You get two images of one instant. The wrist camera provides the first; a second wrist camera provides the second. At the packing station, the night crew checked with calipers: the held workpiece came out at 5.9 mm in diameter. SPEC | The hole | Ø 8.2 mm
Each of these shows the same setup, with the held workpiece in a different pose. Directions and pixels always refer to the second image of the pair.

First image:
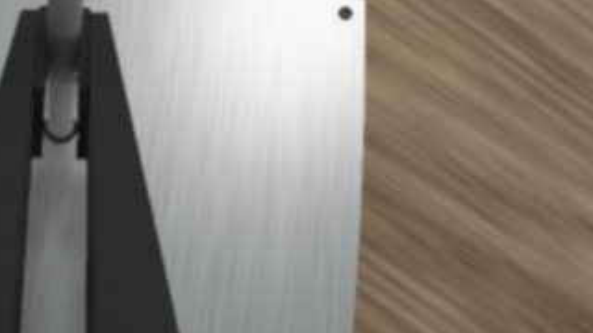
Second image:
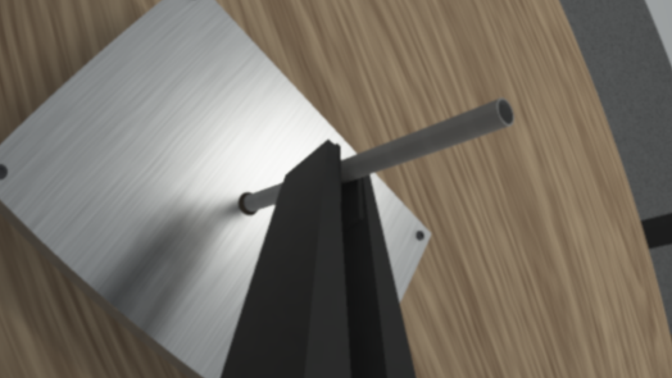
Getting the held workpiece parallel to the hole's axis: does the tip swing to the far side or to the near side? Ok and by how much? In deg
0 degrees

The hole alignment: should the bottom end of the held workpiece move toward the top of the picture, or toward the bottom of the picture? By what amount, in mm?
0 mm

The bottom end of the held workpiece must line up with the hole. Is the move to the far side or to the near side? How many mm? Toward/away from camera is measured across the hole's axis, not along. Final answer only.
0 mm

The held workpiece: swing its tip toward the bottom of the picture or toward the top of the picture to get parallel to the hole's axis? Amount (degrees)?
0 degrees
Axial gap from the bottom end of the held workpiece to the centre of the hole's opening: 2 mm

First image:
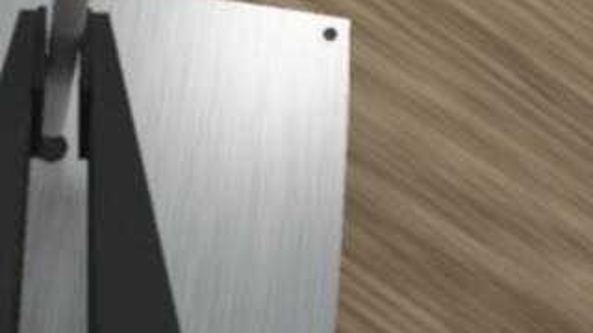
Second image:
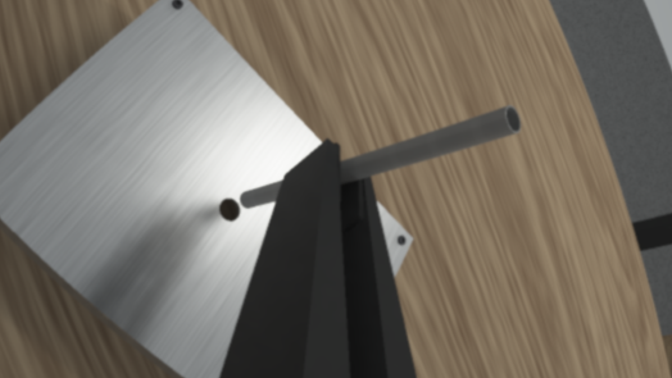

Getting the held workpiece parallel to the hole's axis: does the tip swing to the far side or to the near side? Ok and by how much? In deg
2 degrees to the far side

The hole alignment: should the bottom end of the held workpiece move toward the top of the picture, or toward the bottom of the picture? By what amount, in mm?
1 mm down

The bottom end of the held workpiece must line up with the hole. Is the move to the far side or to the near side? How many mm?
2 mm to the near side

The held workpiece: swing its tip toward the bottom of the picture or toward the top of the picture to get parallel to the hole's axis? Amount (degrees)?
2 degrees down
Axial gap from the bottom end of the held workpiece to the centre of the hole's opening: 10 mm

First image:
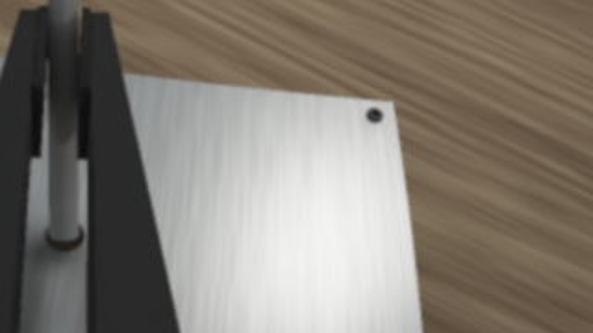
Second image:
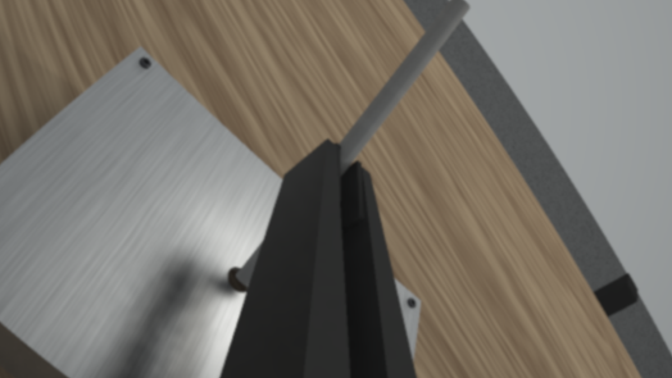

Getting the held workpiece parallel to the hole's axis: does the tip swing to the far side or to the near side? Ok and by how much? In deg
27 degrees to the far side

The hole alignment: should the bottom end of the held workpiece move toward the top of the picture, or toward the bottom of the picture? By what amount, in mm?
1 mm up

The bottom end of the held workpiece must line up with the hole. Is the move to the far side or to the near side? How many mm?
2 mm to the far side

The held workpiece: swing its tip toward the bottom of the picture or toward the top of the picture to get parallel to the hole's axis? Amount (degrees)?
18 degrees up
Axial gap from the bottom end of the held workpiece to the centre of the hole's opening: 3 mm

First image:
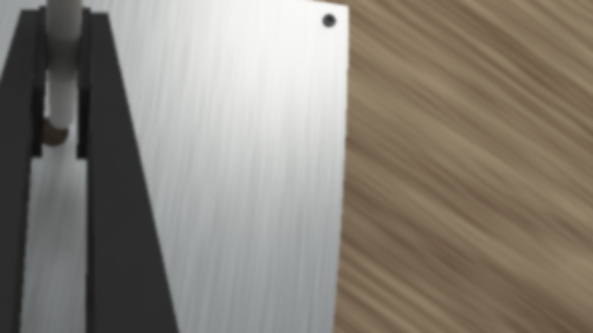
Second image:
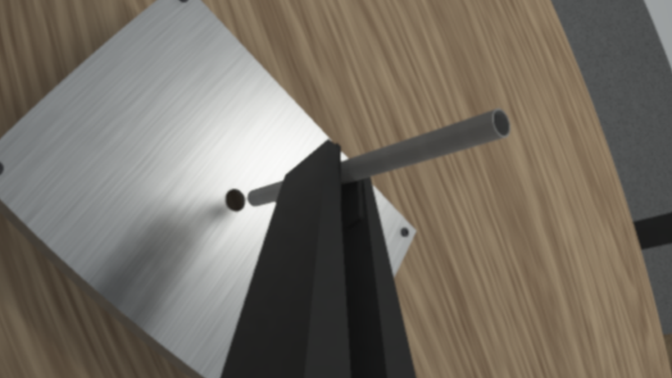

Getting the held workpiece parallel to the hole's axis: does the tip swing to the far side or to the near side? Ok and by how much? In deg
3 degrees to the near side

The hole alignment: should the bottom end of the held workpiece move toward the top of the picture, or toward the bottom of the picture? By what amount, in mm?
2 mm up

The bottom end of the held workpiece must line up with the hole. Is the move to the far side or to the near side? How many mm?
1 mm to the near side

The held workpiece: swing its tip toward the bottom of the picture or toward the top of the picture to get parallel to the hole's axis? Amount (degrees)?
2 degrees down
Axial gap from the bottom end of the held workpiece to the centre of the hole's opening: 10 mm

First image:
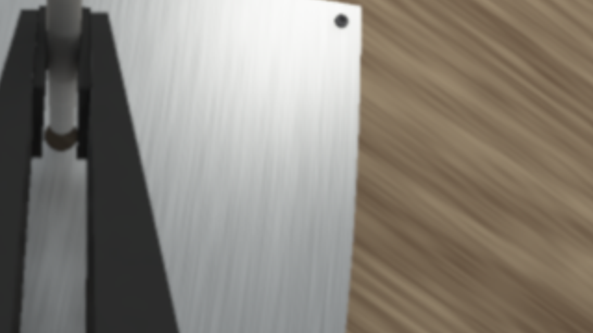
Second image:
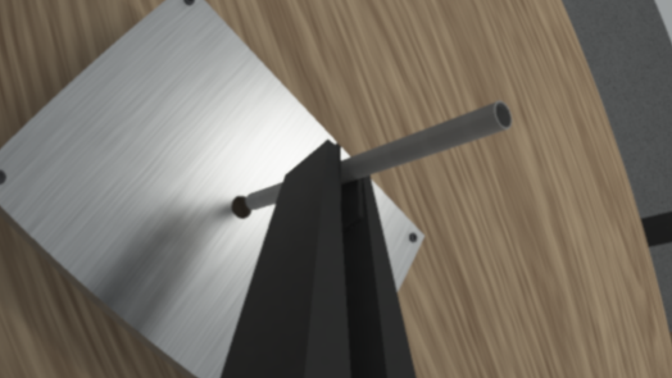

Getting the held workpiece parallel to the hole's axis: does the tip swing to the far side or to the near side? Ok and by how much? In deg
0 degrees

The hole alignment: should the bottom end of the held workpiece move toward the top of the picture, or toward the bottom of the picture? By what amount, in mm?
1 mm down

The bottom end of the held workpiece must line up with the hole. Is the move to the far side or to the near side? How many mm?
1 mm to the near side

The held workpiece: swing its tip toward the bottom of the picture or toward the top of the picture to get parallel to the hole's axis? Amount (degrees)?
0 degrees
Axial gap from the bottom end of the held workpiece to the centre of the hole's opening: 7 mm

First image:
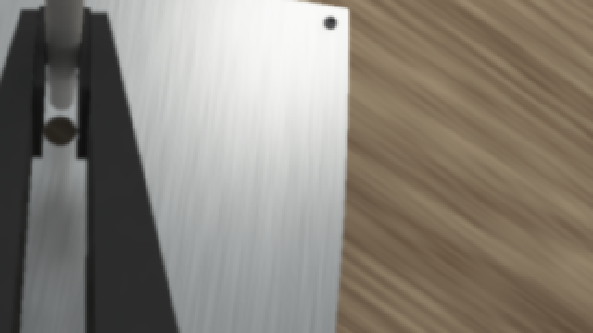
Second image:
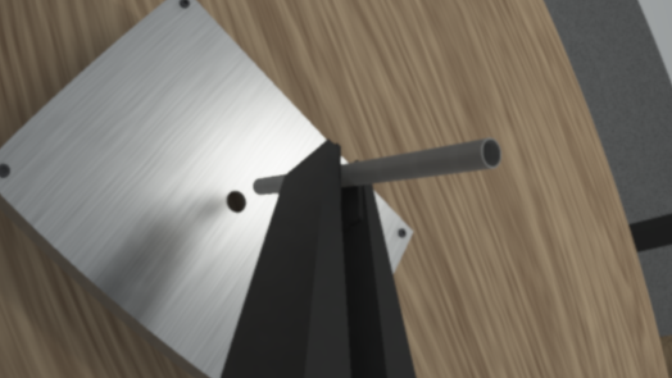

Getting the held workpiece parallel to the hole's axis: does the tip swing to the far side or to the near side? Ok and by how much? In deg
8 degrees to the near side

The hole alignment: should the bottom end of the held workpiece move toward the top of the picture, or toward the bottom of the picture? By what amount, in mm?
2 mm down

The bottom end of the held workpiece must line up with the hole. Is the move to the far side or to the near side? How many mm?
3 mm to the near side

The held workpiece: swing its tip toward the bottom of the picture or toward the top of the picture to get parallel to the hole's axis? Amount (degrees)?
6 degrees down
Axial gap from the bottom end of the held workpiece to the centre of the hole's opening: 14 mm
